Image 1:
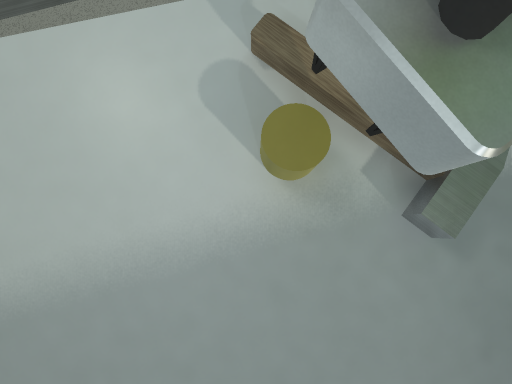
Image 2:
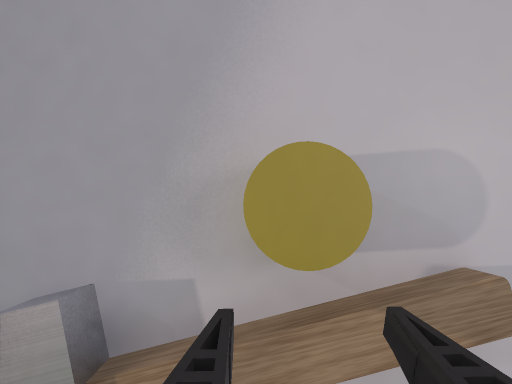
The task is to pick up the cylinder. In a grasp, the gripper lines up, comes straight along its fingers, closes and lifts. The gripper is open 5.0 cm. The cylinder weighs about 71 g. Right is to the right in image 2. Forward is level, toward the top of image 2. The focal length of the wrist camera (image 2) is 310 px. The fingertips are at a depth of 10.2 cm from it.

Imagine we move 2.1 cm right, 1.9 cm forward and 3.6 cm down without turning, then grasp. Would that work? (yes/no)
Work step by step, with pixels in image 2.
Open fingertips: (284, 251) and (393, 250)
Their height above the table: 1.8 cm
Way in: a finger hits the cylinder at (292, 268).
Answer: no
